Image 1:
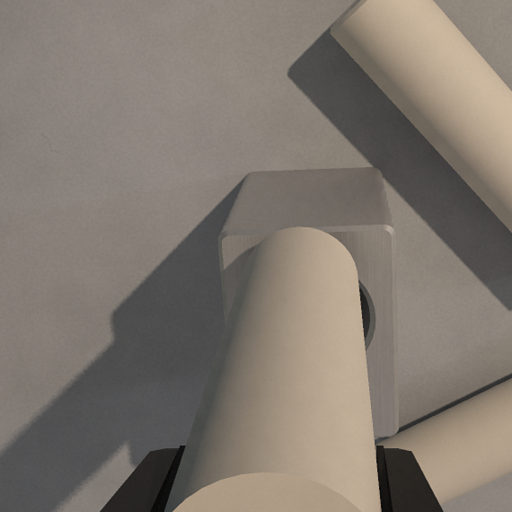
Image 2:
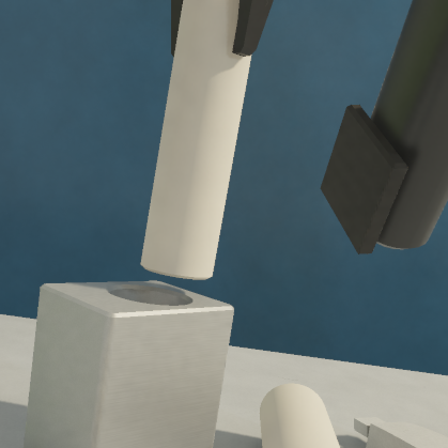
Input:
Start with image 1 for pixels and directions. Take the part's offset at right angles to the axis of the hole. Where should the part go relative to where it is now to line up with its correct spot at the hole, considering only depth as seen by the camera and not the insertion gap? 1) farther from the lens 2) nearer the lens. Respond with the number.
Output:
1
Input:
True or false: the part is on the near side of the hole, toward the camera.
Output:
True
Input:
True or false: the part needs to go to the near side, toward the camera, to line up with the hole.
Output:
False
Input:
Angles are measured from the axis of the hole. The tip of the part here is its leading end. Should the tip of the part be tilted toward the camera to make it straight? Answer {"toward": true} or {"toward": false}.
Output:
{"toward": true}
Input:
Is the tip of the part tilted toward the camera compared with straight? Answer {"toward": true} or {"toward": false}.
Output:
{"toward": false}
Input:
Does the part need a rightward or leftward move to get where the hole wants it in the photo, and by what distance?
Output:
Rightward, 3.4 mm
